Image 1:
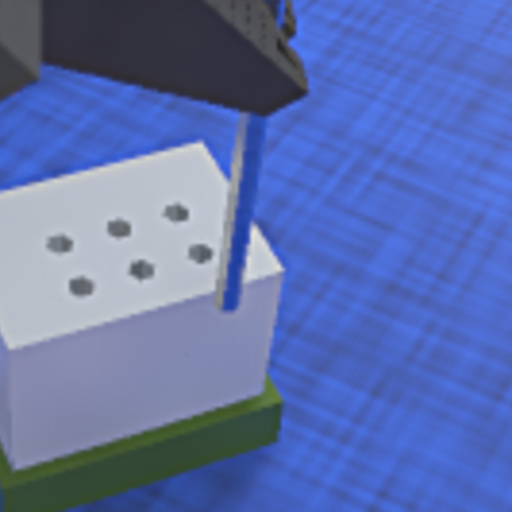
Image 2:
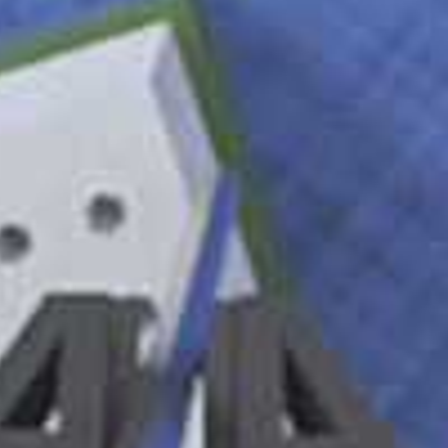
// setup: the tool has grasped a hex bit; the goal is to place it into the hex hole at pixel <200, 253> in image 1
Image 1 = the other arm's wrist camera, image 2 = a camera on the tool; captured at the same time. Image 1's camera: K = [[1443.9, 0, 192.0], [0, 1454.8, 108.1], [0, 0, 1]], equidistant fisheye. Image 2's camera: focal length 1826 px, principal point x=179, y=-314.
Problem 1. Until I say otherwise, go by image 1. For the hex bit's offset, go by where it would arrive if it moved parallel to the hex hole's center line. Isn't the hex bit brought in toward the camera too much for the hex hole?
Yes

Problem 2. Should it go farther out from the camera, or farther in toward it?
Farther out from the camera, 9.8 mm.

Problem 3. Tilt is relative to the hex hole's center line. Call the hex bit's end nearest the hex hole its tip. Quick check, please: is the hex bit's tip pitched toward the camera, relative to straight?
Yes

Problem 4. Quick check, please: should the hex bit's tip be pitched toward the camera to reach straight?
No

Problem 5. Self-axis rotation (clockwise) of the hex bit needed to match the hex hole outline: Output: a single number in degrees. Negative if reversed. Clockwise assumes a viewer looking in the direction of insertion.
-19

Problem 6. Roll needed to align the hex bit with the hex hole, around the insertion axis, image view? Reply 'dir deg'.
ccw 19

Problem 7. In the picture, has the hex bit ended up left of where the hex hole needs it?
No

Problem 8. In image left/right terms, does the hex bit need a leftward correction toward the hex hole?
Yes
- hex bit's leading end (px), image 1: x=226, y=304
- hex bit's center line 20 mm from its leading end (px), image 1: x=240, y=205
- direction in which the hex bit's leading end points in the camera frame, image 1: [-0.08, 0.77, 0.63]
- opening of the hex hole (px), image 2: x=105, y=214
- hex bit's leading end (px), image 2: x=219, y=186
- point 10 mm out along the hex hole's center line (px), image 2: x=94, y=247
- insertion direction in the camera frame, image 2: [0.05, 0.01, 1.00]
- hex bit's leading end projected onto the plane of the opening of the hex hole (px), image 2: x=219, y=186
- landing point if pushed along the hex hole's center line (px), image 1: x=226, y=305

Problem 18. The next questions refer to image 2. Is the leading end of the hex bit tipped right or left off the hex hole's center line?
right

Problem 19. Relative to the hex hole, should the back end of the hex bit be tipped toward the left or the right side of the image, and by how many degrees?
Toward the right side, 2 degrees
